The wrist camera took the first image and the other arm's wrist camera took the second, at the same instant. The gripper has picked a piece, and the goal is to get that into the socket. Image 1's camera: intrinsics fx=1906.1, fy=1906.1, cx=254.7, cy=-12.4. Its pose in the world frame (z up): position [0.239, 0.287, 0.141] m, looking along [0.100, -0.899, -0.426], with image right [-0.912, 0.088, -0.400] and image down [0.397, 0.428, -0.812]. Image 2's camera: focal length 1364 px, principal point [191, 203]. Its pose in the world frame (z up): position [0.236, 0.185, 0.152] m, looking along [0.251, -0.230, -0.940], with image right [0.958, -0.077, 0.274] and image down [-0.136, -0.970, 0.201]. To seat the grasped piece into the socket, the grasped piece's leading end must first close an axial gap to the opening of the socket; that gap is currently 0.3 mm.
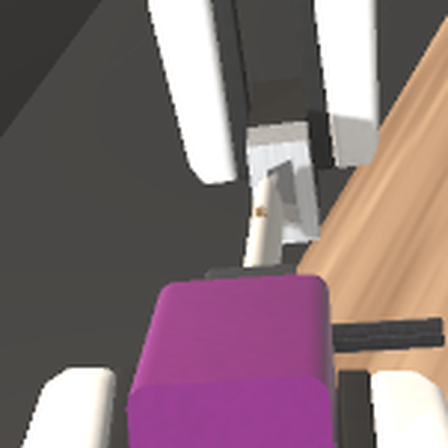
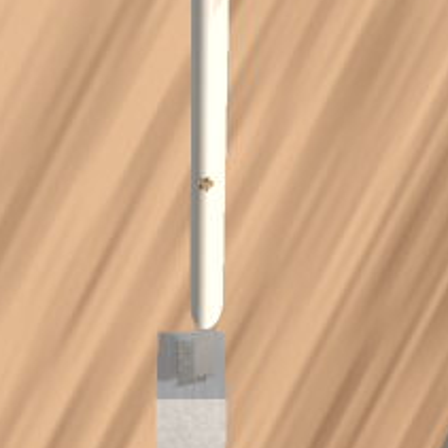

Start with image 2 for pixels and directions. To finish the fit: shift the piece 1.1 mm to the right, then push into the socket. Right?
Not yet. That move goes the wrong way. Swing the piece's back end 4 degrees away from the viewer, pivoting on its tip. Twist it 3 degrees anticlockwise, as seen from its back end. Shift the piece 1.1 mm to the left. Then guide it straight in.
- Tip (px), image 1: [270, 200]
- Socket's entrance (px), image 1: [283, 193]
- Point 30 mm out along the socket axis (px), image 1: [278, 322]
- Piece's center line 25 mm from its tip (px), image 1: [260, 283]
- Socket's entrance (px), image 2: [191, 364]
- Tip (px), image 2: [205, 358]
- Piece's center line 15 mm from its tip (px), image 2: [207, 191]
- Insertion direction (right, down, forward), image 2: [0.00, 0.88, 0.48]
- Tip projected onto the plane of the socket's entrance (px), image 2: [205, 361]
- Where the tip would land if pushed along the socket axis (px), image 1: [270, 199]
